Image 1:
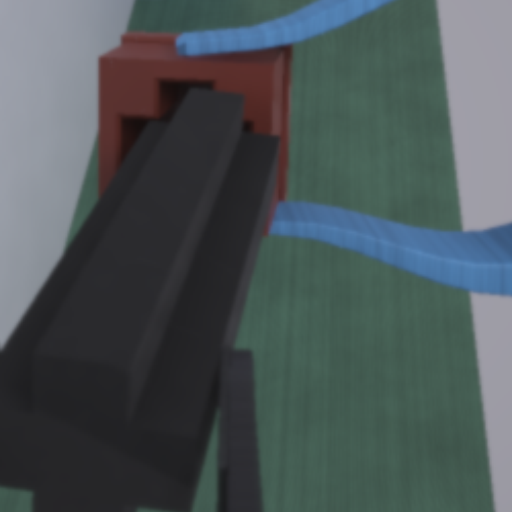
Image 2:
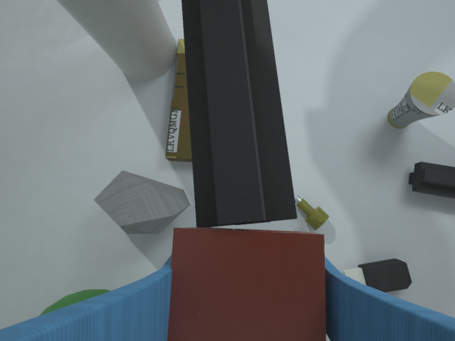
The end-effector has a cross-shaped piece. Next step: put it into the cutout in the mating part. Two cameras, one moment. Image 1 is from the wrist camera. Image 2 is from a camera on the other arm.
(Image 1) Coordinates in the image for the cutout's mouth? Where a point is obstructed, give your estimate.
[184, 147]
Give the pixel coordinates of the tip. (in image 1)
[213, 153]
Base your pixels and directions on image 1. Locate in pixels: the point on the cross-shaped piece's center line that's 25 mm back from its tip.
[193, 197]
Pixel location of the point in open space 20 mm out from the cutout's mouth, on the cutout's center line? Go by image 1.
[167, 169]
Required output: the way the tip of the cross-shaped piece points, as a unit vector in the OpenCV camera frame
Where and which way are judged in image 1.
[0.12, -0.36, 0.93]
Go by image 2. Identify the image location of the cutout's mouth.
[250, 229]
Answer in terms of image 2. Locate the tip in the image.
[248, 223]
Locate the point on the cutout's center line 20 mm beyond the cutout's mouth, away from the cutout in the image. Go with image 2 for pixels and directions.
[252, 168]
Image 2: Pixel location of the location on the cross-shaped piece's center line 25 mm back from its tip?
[239, 143]
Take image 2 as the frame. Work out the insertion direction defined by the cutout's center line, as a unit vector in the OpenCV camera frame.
[-0.04, 0.98, -0.19]
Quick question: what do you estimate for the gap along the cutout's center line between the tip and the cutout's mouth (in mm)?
2
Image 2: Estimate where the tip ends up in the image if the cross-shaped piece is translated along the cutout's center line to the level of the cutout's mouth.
[247, 230]
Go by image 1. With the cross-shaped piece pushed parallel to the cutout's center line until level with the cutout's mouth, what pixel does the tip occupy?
[214, 151]
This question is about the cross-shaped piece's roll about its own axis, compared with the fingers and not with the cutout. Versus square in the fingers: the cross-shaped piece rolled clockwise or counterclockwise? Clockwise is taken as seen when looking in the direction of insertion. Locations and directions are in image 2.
Clockwise
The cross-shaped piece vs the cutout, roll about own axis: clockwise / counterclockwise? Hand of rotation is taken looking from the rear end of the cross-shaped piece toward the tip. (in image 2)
Clockwise
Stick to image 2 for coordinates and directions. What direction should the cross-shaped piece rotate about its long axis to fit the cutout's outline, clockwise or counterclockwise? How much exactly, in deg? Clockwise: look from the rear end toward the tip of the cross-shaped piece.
4° counterclockwise
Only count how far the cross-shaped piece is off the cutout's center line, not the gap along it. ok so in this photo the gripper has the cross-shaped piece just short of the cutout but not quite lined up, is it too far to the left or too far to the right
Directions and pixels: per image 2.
too far to the left
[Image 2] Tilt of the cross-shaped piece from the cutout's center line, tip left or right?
Right
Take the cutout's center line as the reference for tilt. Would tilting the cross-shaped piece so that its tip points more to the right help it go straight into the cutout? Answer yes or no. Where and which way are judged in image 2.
no
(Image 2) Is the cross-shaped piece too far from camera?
No
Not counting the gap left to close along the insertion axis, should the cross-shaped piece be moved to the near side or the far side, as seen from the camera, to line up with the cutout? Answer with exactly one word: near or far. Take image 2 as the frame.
far
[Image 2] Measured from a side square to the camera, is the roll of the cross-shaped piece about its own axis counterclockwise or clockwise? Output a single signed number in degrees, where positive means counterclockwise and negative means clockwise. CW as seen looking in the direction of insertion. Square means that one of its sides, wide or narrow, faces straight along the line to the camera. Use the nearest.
-8
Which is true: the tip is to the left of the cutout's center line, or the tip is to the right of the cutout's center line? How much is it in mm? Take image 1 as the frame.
7 mm right
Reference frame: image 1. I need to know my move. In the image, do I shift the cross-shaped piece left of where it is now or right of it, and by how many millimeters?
Left of it, 7 mm
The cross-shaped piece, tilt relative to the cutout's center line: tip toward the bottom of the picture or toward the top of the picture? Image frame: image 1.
Up
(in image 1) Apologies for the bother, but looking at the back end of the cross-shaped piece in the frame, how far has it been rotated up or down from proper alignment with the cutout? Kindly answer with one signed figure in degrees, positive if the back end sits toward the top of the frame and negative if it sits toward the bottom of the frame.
-8°
